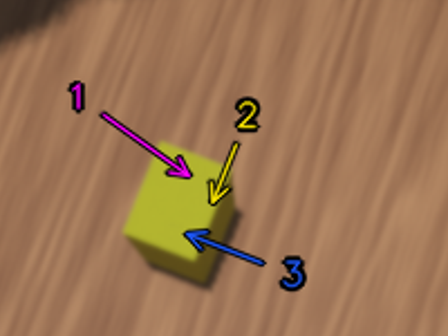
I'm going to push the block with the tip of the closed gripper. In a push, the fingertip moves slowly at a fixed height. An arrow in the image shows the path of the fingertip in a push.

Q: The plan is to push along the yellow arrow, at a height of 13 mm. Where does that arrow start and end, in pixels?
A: From (236, 144) to (212, 201)

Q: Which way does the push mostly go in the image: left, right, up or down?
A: down

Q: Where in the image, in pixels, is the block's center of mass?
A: (184, 218)

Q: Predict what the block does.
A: It slides, and turns clockwise by about 25° (seen from above).
